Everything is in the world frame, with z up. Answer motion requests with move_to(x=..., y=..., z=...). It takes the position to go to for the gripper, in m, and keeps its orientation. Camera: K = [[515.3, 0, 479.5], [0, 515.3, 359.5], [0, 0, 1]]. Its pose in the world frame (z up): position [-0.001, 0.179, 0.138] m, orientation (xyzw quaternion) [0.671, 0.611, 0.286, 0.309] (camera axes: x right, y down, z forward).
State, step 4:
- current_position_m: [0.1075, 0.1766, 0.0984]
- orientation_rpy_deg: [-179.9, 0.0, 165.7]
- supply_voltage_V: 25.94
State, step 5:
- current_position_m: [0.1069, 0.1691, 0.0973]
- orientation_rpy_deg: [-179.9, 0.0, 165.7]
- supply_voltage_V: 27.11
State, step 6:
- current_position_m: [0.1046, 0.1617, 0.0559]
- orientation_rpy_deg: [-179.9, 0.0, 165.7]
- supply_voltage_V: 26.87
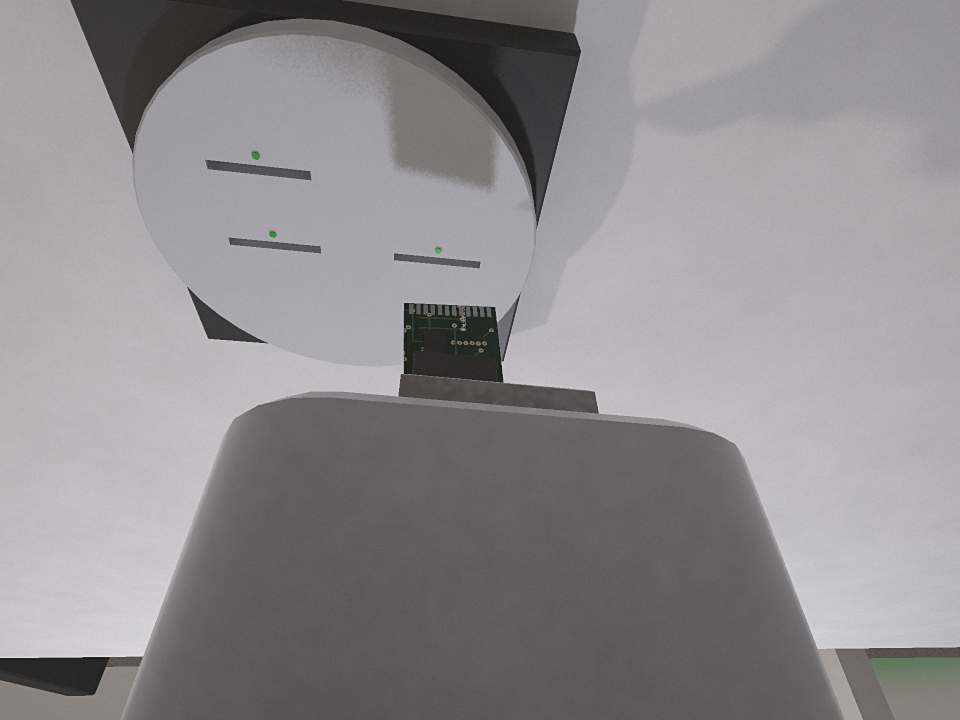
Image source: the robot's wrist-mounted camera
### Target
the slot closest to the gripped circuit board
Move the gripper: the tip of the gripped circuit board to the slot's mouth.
move_to(x=0.1056, y=0.1568, z=0.0339)
